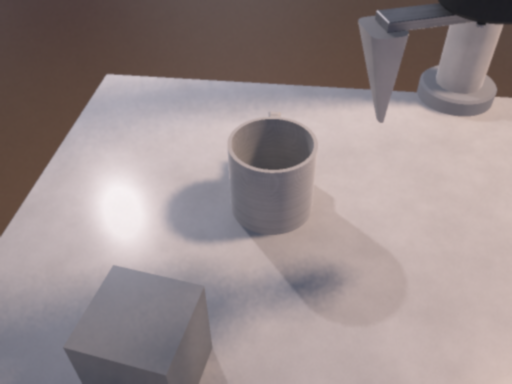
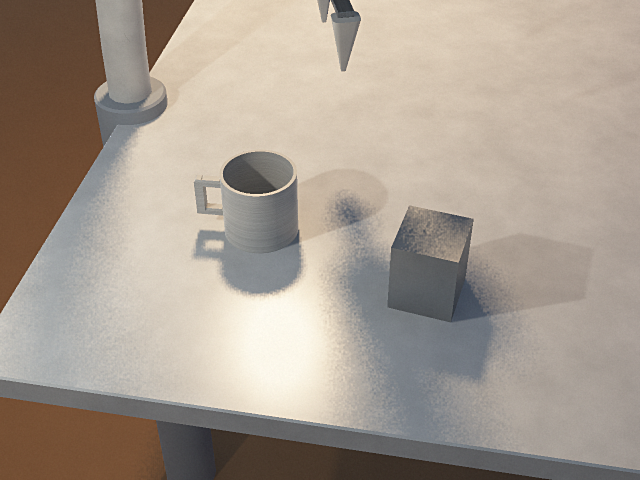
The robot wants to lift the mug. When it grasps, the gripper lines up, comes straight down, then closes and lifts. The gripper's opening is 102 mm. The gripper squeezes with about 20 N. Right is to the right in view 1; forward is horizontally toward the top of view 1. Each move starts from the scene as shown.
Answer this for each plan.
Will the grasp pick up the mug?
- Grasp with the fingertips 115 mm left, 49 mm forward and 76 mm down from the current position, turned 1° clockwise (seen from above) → No.
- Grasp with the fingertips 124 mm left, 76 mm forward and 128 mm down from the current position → Yes.
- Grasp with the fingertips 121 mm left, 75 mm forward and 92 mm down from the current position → Yes.
